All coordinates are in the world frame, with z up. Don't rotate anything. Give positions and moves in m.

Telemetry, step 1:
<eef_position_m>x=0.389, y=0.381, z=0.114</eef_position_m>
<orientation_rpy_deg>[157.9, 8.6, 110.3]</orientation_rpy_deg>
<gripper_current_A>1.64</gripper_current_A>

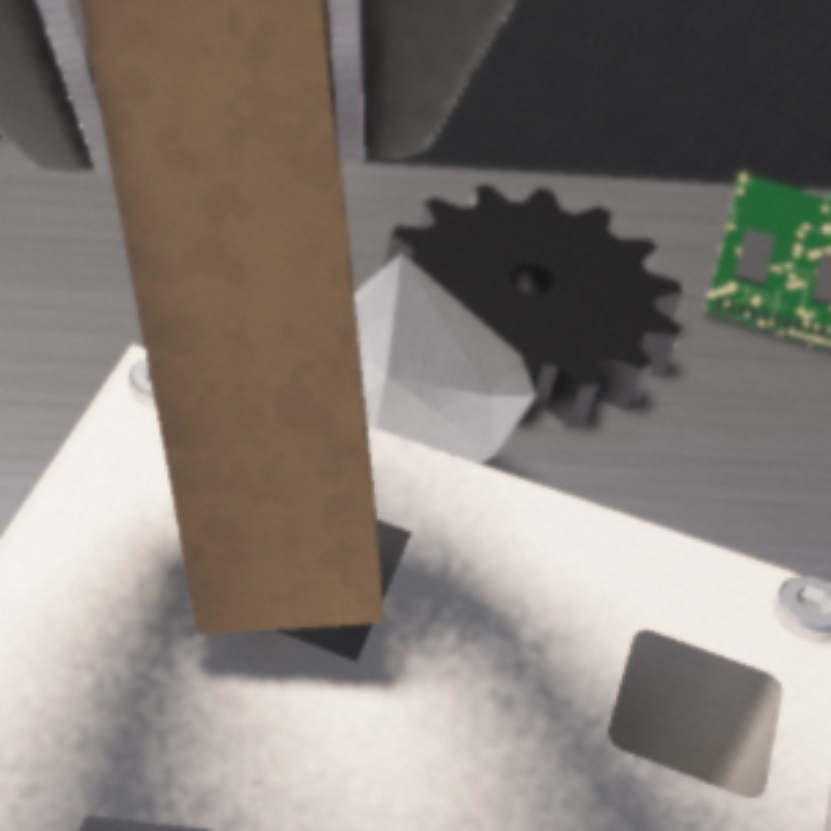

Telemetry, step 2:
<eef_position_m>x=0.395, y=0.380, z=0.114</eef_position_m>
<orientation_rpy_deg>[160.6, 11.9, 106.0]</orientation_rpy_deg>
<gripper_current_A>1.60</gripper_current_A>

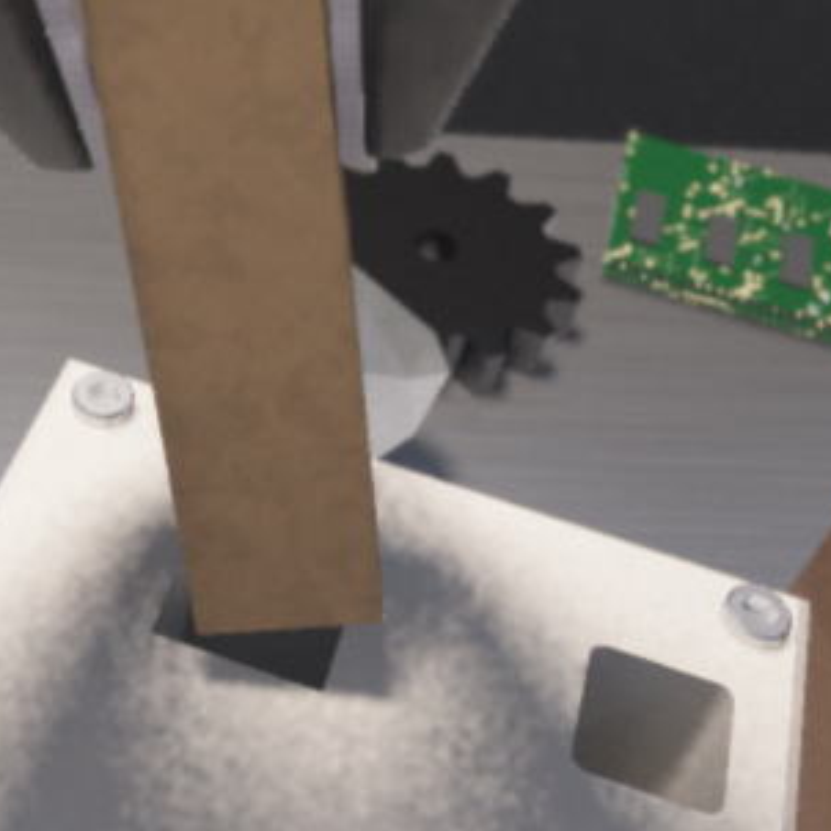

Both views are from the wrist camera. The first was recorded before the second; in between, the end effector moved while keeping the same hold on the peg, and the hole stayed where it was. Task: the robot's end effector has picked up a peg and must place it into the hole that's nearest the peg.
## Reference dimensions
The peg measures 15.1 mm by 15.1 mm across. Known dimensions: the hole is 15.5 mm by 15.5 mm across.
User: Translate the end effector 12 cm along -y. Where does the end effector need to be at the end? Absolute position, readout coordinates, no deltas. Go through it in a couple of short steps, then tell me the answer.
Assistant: Now at x=0.395, y=0.380, z=0.114
Move by x=0.000, y=-0.120, z=0.000
x: 0.395 + 0.000 = 0.395
y: 0.380 - 0.120 = 0.260
z: 0.114 + 0.000 = 0.114
Answer: x=0.395, y=0.260, z=0.114
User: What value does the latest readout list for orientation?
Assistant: [160.6, 11.9, 106.0]
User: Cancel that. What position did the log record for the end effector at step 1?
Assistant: x=0.389, y=0.381, z=0.114
